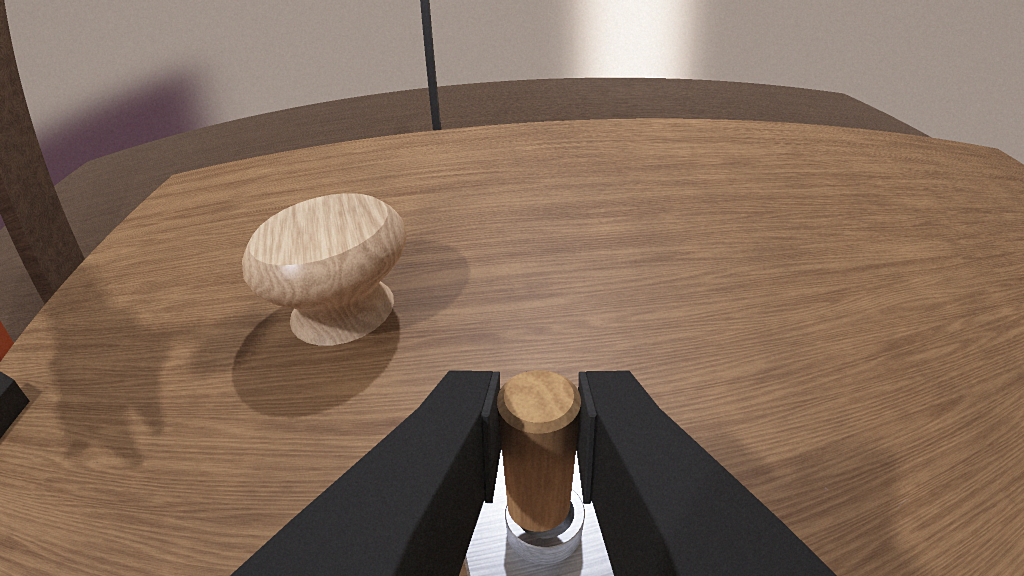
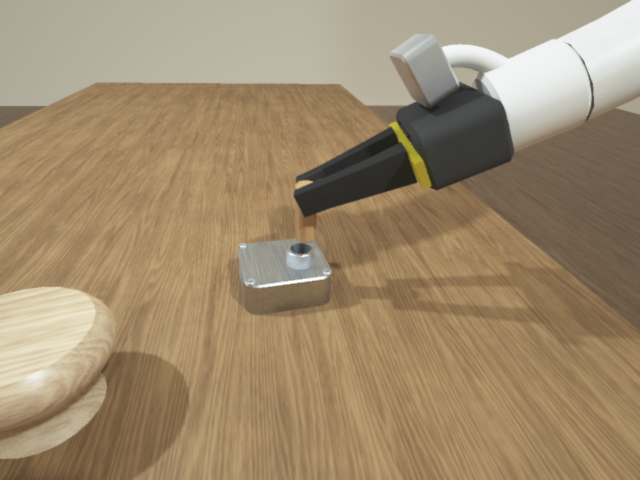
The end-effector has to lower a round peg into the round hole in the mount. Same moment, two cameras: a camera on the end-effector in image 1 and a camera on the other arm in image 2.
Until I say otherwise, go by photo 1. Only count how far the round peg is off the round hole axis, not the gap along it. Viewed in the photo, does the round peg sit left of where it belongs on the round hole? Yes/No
Yes
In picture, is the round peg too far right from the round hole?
No
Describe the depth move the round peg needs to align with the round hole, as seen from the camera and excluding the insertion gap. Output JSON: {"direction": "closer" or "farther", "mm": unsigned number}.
{"direction": "farther", "mm": 4}
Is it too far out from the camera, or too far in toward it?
Too far in toward the camera, 4 mm.
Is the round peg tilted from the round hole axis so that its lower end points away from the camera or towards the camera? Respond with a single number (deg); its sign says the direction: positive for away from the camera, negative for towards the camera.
0
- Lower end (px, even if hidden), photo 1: (538, 506)
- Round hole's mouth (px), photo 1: (545, 512)
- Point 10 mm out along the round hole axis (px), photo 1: (545, 496)
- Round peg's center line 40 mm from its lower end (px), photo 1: (538, 419)
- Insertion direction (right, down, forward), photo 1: [0.04, 0.81, 0.59]
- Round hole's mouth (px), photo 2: (300, 248)
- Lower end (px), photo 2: (305, 238)
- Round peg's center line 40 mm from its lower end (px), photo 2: (305, 193)
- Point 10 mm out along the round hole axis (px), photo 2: (300, 238)
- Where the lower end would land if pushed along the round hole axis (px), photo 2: (305, 249)
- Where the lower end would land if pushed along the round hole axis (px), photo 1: (538, 523)
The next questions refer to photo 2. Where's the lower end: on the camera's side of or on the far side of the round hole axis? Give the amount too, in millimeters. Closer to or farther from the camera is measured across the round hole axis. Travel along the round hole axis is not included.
Camera's side, 2 mm
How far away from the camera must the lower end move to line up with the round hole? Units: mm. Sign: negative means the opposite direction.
+2
